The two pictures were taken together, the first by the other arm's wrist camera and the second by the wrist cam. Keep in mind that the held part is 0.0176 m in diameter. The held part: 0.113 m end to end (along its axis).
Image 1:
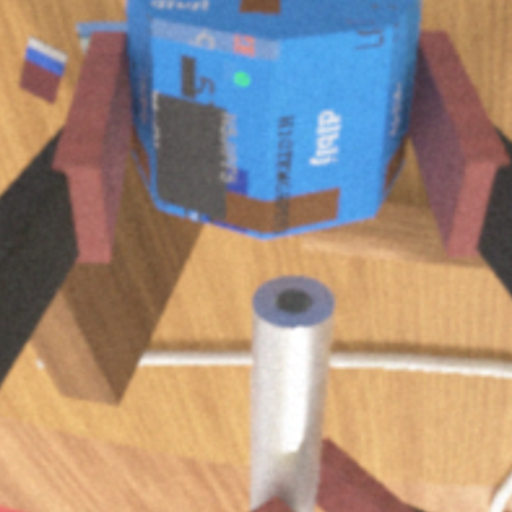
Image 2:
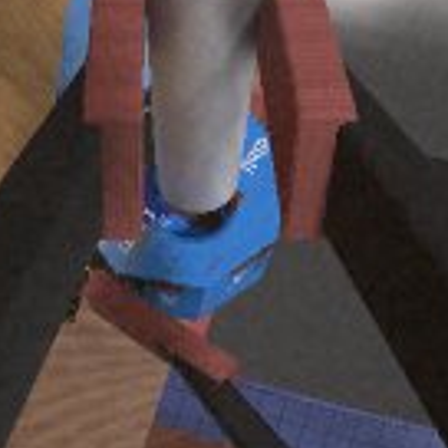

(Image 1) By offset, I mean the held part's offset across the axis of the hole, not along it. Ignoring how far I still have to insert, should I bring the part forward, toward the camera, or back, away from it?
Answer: I should bring it back.
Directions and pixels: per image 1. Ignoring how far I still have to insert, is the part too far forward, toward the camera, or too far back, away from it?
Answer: It's too far forward.
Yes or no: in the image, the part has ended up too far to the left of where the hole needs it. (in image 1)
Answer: No
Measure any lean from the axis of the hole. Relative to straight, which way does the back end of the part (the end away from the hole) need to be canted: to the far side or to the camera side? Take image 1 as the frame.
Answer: Camera side
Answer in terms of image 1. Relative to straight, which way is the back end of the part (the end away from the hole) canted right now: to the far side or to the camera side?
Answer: Far side
